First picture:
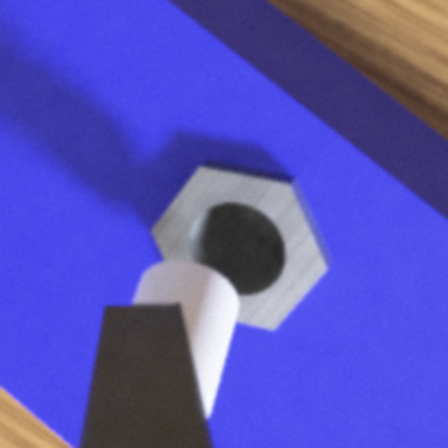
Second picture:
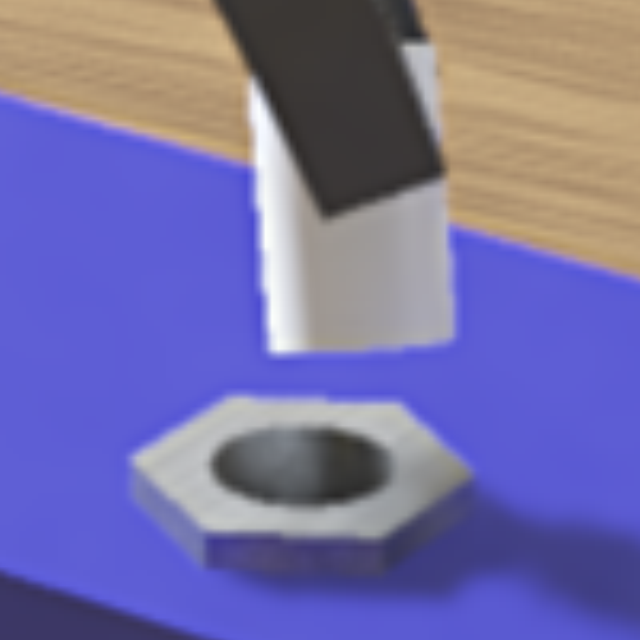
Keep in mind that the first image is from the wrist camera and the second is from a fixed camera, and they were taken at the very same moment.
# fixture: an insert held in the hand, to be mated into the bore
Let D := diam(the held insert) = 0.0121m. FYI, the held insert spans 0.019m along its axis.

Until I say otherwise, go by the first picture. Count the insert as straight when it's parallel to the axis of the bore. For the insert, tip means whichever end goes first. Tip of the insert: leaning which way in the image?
Left
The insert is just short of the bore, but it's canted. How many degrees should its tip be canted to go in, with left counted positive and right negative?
-4.9°
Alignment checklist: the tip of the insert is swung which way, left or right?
left
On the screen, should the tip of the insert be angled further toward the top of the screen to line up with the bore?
No
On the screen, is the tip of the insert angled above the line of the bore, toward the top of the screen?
Yes
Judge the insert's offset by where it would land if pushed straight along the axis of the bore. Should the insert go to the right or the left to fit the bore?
It should go to the right.
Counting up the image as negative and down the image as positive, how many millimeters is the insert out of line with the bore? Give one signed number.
+3.8 mm
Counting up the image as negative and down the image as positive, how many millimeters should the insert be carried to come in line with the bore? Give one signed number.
-3.8 mm
